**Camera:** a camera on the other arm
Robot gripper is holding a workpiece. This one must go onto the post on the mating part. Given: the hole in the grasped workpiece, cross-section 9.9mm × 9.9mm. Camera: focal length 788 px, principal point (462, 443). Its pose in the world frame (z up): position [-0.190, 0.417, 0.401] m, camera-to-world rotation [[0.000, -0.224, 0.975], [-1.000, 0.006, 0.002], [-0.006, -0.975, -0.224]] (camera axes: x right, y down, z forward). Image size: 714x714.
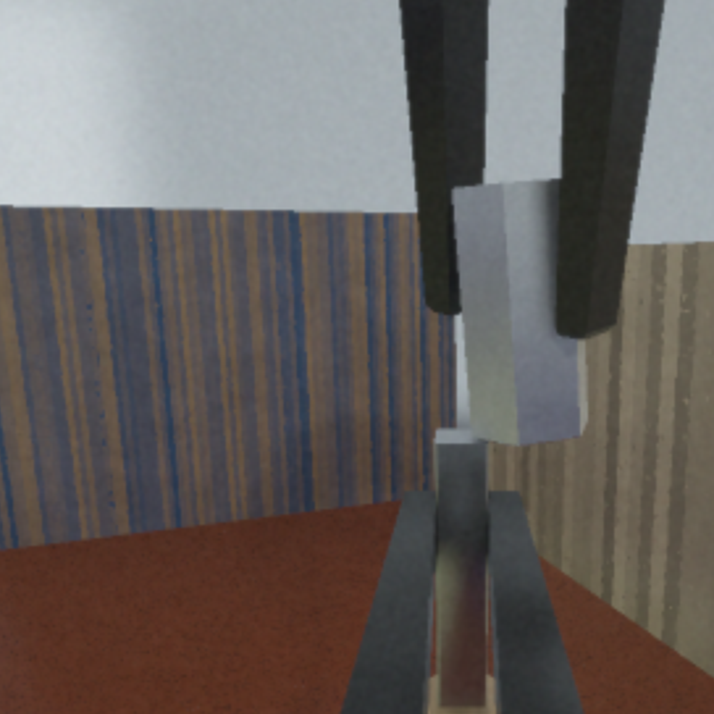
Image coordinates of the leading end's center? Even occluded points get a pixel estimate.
(530, 429)
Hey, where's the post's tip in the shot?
(461, 436)
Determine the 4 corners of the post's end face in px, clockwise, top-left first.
(436, 429), (487, 429), (489, 443), (434, 443)
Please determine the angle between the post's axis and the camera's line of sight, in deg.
75
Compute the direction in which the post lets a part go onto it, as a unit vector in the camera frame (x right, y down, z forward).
[0.00, 0.96, 0.27]
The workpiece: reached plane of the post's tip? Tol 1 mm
yes
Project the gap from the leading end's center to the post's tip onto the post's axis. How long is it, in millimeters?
1.0 mm
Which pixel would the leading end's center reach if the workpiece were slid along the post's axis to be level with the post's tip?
(530, 434)
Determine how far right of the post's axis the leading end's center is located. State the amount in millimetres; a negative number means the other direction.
12.3
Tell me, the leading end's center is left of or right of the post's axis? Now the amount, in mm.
12.3 mm right
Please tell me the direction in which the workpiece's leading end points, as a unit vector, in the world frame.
[0.06, -0.07, -1.00]
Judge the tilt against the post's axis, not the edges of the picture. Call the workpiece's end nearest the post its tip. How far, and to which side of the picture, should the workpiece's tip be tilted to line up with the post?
4° to the left
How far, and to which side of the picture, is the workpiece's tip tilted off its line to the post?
4° to the right
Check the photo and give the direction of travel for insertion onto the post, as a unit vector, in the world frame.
[0.05, 0.01, -1.00]
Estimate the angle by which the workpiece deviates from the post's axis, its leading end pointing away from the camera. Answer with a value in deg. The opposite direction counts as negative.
1
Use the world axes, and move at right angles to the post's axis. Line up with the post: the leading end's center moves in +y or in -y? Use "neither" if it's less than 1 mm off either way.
+y
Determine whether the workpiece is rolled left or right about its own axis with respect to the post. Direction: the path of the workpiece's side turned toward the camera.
left
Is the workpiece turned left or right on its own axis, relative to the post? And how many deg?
15° left
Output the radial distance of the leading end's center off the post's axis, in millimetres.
12.4
